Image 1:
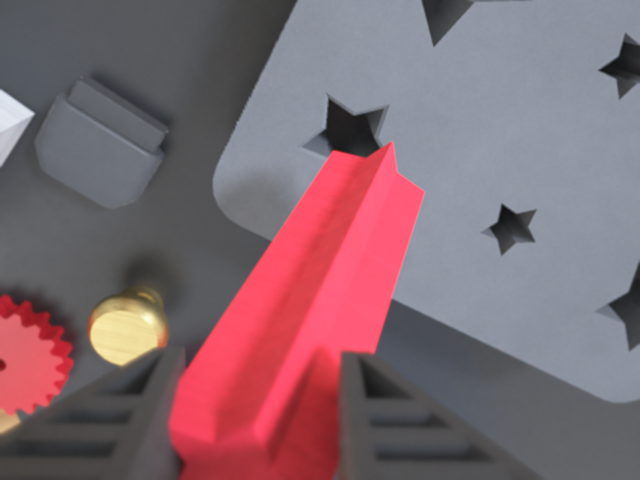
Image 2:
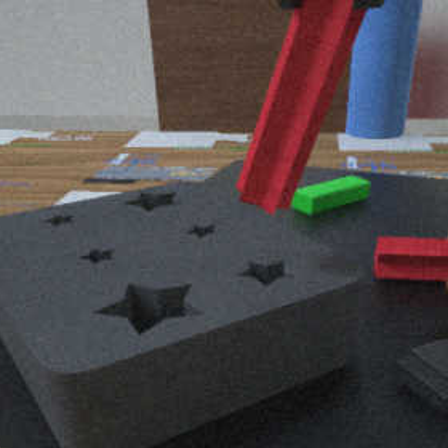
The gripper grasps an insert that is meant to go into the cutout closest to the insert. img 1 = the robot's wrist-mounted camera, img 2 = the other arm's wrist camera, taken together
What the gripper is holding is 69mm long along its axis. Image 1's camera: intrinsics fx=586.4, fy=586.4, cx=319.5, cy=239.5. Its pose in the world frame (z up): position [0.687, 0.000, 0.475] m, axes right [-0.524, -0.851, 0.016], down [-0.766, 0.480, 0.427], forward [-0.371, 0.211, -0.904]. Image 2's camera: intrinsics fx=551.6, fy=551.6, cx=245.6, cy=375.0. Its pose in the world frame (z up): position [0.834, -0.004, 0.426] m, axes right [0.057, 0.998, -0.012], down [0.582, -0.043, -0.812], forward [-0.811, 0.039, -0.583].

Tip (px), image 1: (373, 183)
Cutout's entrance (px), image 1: (348, 141)
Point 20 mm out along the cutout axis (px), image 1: (354, 168)
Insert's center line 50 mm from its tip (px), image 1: (291, 354)
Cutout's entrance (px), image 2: (266, 270)
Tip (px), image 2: (260, 201)
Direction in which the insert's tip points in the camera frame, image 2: [-0.32, 0.75, 0.57]
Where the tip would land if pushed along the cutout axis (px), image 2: (260, 267)
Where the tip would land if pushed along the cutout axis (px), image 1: (363, 148)

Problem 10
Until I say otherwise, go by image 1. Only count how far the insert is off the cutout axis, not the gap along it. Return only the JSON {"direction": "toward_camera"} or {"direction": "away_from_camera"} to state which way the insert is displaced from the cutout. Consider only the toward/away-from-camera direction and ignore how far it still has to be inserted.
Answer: {"direction": "away_from_camera"}

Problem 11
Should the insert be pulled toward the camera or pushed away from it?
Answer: pulled

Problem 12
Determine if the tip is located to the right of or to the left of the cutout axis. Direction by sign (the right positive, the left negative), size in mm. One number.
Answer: 3

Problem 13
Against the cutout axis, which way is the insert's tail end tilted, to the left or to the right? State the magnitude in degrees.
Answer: Left, 19°

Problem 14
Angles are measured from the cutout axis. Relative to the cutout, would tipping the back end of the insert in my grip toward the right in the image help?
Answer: Yes

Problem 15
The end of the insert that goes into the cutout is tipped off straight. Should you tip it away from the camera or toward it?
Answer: away

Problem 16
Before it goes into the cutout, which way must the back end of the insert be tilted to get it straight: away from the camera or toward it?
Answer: The back end must be tilted 3° toward the camera.

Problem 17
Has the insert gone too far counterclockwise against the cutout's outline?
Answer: Yes

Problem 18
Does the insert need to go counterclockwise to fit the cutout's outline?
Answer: No
